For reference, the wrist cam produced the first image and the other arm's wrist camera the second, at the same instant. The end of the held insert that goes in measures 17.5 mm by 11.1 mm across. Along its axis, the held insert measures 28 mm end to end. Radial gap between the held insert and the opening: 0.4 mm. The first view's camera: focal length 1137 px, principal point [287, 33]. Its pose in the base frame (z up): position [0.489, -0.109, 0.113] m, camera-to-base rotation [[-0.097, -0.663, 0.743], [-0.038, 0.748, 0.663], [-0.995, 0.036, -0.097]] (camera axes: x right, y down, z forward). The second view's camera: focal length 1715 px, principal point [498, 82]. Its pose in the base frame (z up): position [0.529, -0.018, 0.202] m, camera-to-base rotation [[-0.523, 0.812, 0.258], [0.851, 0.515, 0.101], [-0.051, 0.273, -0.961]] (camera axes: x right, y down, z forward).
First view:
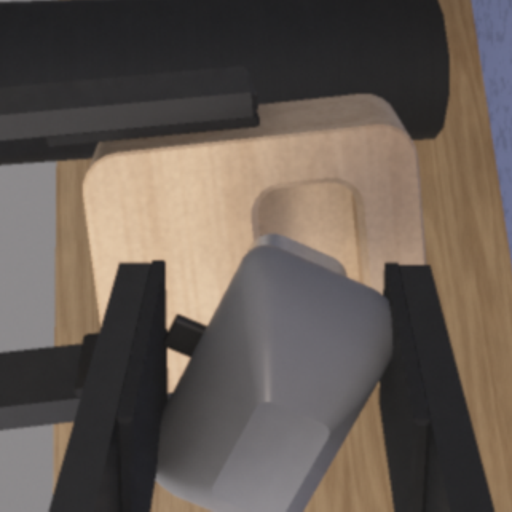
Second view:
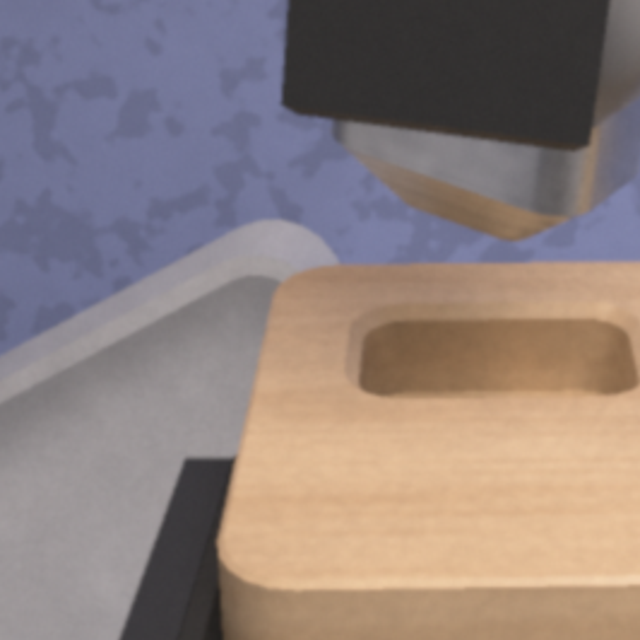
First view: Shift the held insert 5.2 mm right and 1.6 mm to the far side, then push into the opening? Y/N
No. Tilt the held insert's rear end 4° right and 6° to the near side, pivoting on its tip. Twist it 31° counterclockwise, as seen from its rear end. Then make that move, and guide it straight in.
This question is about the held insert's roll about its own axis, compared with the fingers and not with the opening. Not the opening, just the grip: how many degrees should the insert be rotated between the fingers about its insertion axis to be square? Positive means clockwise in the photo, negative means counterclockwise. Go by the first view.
-25°
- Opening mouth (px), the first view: [312, 259]
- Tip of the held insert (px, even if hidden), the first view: [272, 295]
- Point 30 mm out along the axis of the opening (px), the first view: [337, 378]
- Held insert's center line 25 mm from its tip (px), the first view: [270, 438]
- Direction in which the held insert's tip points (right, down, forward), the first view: [-0.01, -0.29, 0.96]
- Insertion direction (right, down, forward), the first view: [-0.06, -0.18, 0.98]
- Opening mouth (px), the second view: [497, 347]
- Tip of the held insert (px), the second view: [478, 207]
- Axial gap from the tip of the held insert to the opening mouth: 12.2 mm
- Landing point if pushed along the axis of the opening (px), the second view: [478, 385]
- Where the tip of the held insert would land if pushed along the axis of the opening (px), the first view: [268, 254]
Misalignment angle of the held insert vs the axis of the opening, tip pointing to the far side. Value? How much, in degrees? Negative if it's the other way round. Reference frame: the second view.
3
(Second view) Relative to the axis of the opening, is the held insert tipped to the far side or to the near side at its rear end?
Near side
